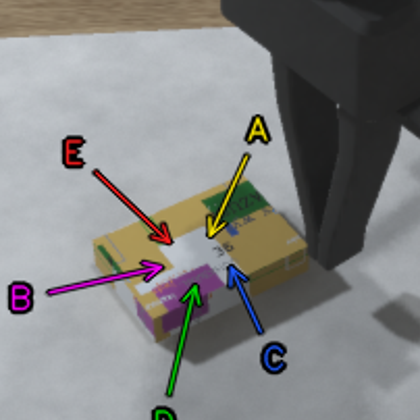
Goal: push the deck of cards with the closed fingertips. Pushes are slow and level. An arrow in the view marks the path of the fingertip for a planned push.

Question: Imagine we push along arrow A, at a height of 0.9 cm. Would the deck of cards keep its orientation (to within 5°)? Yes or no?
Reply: No
